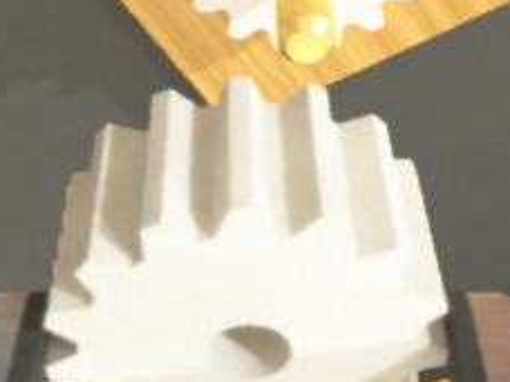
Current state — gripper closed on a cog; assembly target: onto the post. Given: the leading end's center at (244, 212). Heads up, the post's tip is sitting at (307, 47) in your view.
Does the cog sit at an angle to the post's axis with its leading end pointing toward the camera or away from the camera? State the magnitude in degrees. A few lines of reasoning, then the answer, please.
Leading end at (244, 212)
10 mm back along its center line: (246, 286)
If it were straight, that would be at (242, 287)
The difference has a component of 0.8 px toward the camera
At about 6.36 px/mm, that's 0.8 / 6.36 = 0.1 mm
Its back end leans asin(0.1 / 10) = 1° that way, so its leading end points away from the camera
Final answer: away, 1 degree
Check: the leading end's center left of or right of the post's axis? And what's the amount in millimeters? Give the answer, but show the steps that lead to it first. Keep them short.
Leading end at (244, 212), post at (307, 47)
Gap along the axis ≈ 24.6 mm
Pushed straight on, it lands at (246, 67)
Its miss has a component of 61.5 px left
Scale that way ≈ 7.62 px/mm
Offset = 61.5 / 7.62 = 8.1 mm
Final answer: left, 8.1 mm
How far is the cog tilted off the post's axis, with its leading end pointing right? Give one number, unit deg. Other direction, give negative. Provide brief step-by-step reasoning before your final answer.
Leading end at (244, 212)
10 mm back along its center line: (246, 286)
If it were straight, that would be at (242, 287)
The difference has a component of 3.2 px right
At about 9.74 px/mm, that's 3.2 / 9.74 = 0.3 mm
Its back end leans asin(0.3 / 10) = 2° that way, so its leading end points left
Final answer: -2
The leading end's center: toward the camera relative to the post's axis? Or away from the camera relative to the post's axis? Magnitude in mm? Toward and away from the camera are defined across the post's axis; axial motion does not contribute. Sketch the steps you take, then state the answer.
Leading end at (244, 212), post at (307, 47)
Gap along the axis ≈ 24.6 mm
Pushed straight on, it lands at (246, 67)
Its miss has a component of 18.7 px away from the camera
Scale that way ≈ 5.9 px/mm
Offset = 18.7 / 5.9 = 3.2 mm
Final answer: away, 3.2 mm
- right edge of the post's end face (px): (327, 46)
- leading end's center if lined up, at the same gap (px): (316, 190)
